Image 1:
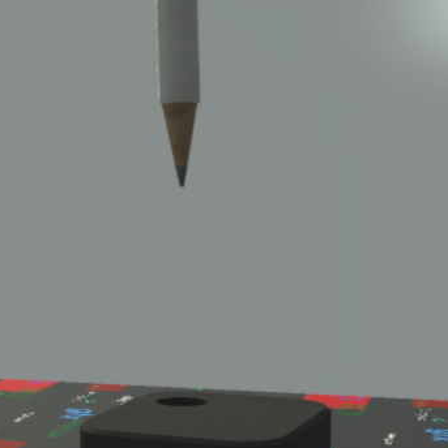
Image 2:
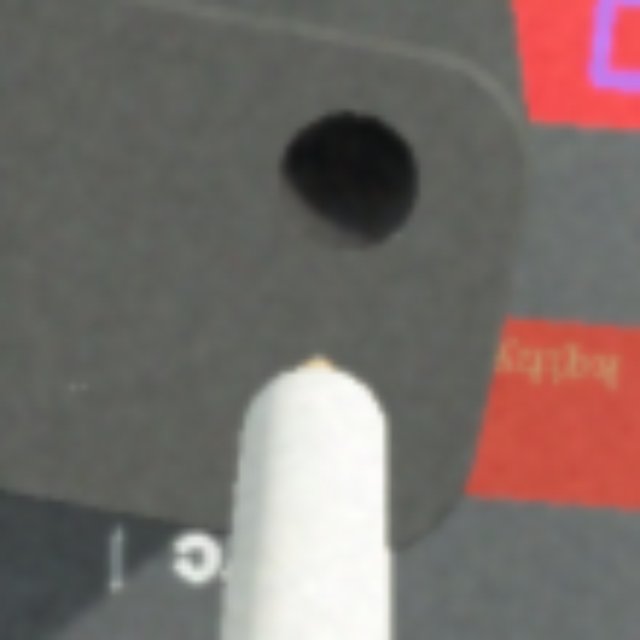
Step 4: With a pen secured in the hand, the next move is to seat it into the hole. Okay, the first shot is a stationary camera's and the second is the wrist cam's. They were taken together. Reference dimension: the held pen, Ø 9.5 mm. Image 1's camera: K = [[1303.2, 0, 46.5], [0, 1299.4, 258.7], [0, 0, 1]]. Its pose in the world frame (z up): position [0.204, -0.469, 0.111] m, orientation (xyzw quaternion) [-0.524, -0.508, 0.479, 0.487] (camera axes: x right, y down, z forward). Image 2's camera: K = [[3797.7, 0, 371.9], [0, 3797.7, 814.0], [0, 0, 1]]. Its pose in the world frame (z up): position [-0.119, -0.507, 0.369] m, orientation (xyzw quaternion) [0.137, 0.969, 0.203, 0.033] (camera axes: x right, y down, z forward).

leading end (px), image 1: (181, 186)
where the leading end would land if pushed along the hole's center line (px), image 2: (329, 186)
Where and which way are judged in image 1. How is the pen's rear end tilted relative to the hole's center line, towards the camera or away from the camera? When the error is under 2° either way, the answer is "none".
none
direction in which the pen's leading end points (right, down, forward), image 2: [0.00, -0.38, 0.93]
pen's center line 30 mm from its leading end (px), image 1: (178, 53)
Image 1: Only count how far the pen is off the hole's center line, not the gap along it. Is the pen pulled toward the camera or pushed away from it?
pulled
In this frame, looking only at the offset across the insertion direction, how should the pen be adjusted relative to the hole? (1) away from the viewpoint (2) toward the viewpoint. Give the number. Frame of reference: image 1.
1
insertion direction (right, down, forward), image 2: [0.01, -0.40, 0.92]
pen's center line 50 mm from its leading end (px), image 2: (305, 588)
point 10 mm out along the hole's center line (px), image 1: (181, 358)
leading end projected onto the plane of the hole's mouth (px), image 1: (182, 402)
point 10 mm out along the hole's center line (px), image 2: (346, 212)
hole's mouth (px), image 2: (348, 181)
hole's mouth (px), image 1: (181, 401)
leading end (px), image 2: (317, 361)
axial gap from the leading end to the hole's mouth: 49.6 mm
